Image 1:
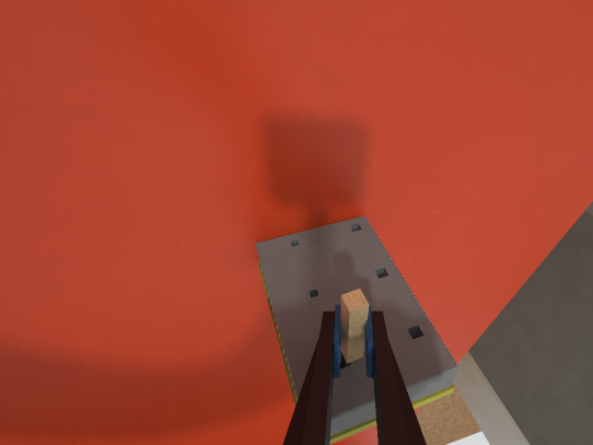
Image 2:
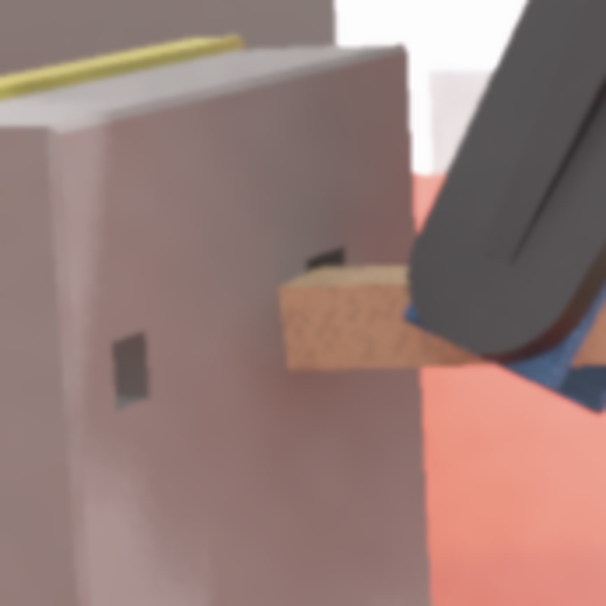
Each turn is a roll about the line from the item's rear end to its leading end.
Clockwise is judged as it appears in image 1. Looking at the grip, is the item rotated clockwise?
no
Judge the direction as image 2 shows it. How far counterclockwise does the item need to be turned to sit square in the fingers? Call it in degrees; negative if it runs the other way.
-24.5
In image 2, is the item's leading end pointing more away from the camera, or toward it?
away
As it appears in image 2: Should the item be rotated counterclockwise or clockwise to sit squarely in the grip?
clockwise
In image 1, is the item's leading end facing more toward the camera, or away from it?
away
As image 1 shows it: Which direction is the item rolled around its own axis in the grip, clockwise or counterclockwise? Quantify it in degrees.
counterclockwise, 24.5°
